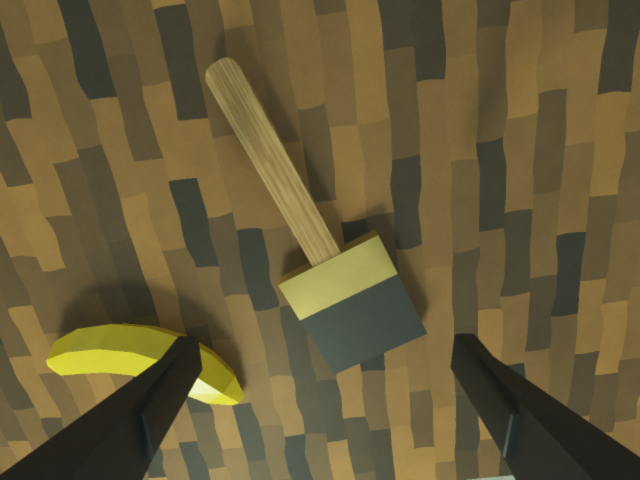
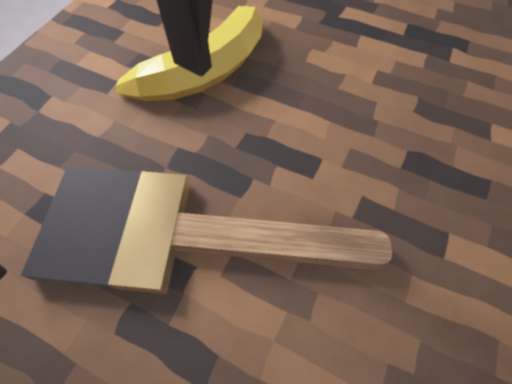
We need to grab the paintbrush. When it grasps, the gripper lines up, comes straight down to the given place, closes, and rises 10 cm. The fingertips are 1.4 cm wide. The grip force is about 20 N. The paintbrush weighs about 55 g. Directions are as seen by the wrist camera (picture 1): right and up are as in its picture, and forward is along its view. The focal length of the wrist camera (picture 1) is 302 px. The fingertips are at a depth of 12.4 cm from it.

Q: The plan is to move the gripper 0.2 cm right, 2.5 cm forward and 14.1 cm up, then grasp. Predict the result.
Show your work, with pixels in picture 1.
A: Open fingertips: (225, 50) and (433, 46)
Their height above the table: 0.6 cm
Way in: a finger hits the paintbrush at (221, 58).
Answer: A finger hits the paintbrush on the way in.

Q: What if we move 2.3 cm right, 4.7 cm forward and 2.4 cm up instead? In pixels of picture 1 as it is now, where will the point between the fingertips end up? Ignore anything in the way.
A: (365, 279)

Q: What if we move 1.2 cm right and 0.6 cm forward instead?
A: (352, 347)

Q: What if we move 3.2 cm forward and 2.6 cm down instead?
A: (323, 379)

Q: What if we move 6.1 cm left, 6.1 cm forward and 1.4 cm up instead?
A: (224, 292)

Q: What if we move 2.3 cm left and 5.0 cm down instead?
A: (268, 474)

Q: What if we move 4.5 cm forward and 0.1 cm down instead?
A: (324, 323)
